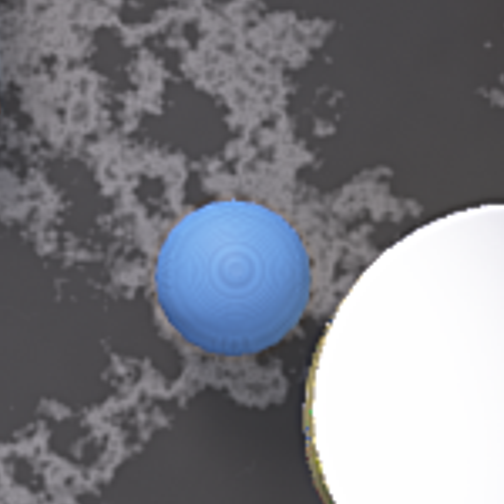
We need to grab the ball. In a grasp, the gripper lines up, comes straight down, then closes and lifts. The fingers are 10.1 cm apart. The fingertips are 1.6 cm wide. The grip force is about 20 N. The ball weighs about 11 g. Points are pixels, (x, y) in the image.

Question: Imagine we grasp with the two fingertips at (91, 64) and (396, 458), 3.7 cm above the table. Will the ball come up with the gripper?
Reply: No.
